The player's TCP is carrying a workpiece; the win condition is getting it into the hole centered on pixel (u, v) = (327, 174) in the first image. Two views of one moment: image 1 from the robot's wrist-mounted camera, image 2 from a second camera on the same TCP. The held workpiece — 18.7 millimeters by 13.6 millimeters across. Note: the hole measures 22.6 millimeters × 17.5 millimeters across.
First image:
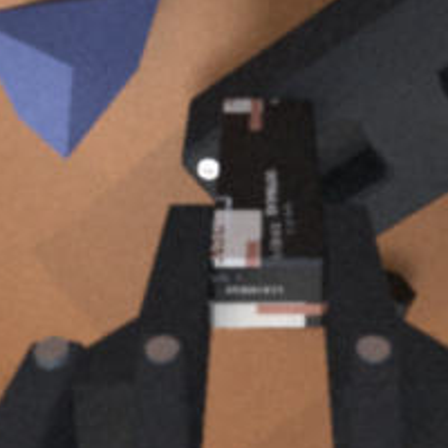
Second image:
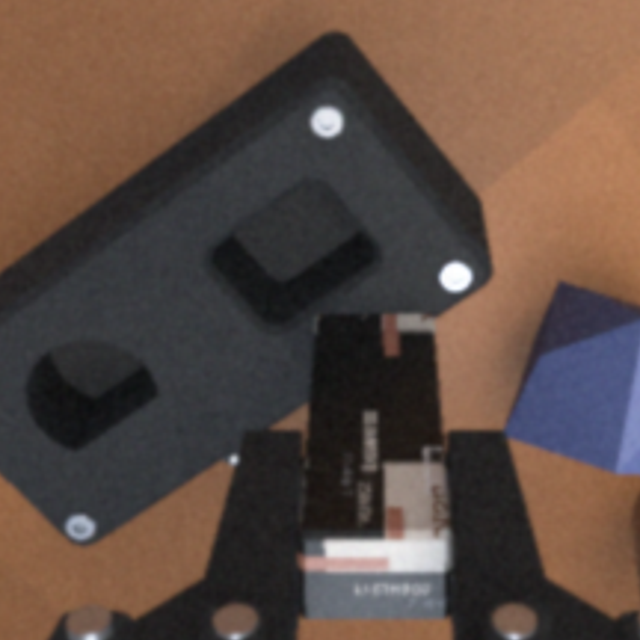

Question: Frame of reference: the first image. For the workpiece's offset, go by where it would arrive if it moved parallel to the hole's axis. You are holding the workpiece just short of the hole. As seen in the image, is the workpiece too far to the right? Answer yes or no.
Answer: No
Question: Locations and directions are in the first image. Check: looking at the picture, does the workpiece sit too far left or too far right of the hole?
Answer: Too far left
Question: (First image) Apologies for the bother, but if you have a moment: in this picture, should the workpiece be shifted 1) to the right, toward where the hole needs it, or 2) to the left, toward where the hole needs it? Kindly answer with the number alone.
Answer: 1
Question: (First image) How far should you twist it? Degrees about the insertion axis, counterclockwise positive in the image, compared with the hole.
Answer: +37
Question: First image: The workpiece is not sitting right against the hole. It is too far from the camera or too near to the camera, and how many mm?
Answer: Too near to the camera, by 15.0 mm.
